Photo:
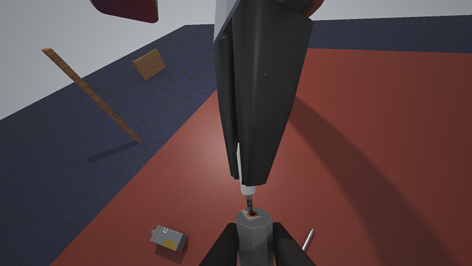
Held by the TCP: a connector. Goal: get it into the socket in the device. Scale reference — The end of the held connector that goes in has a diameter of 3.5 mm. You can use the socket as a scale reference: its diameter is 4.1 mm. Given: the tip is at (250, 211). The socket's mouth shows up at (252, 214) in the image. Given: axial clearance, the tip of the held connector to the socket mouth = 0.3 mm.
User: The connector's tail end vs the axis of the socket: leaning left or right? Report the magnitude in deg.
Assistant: left, 3°
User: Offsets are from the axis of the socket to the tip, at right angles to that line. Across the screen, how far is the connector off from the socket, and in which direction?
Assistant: 1 mm to the left
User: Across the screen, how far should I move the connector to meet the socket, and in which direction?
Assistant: 1 mm to the right
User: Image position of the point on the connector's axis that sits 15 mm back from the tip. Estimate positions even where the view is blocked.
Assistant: (248, 189)
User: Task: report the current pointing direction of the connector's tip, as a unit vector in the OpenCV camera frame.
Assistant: [0.11, 0.98, 0.14]
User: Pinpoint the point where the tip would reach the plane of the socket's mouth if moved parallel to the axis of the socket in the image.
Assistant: (250, 211)
